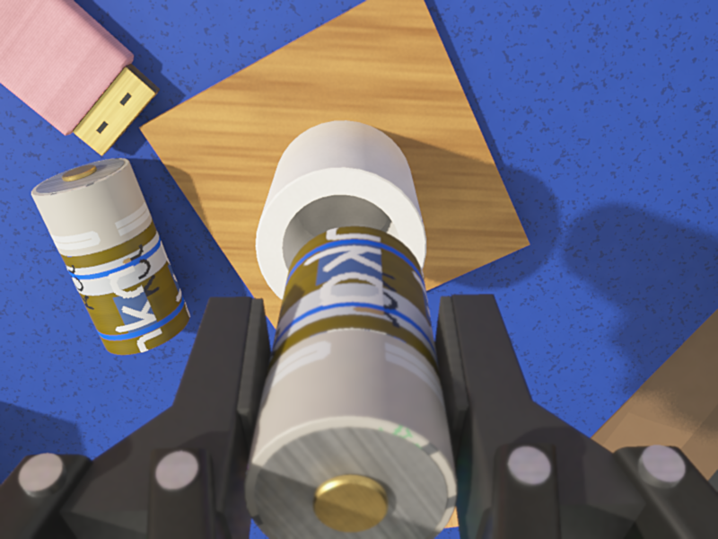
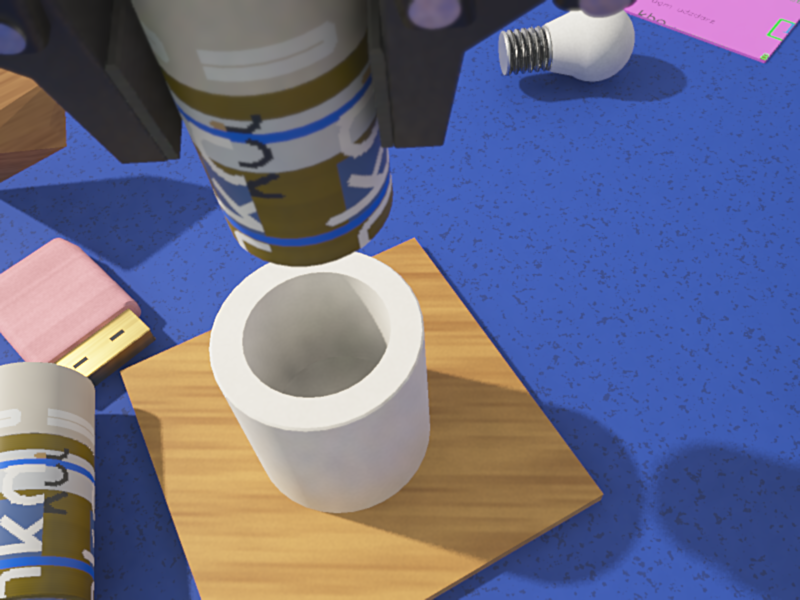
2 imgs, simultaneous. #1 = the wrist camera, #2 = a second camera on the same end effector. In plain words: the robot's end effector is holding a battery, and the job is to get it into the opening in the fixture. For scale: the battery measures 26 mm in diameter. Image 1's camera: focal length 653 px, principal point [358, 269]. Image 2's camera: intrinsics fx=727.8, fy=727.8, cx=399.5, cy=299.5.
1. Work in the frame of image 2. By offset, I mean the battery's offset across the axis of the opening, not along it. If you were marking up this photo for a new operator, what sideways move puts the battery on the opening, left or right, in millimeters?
Left, 4.4 mm
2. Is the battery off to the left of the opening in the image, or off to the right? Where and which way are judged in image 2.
It's off to the right.
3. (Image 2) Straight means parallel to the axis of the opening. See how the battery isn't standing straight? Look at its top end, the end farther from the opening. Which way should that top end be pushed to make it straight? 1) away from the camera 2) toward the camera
1
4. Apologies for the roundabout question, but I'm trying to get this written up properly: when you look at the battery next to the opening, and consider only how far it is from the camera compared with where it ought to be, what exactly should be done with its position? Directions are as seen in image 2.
Move it closer to the camera
